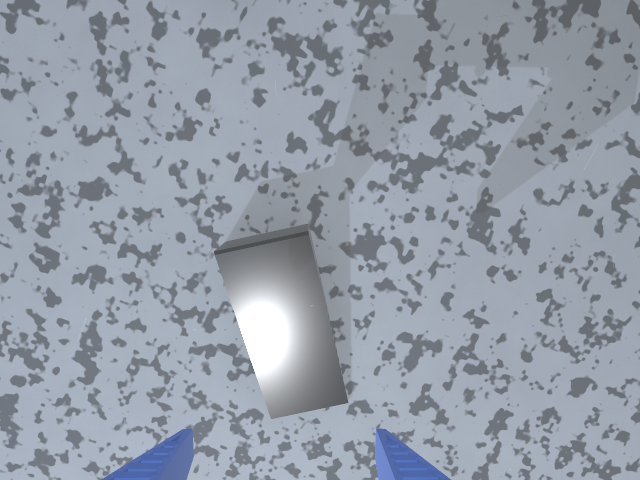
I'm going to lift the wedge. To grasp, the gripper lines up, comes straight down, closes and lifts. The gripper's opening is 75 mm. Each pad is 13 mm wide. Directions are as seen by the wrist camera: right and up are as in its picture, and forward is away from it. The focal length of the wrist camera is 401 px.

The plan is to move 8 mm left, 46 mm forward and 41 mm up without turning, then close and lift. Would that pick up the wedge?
No.

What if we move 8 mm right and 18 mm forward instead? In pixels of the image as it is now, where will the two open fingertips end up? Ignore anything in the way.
(224, 423) and (388, 423)
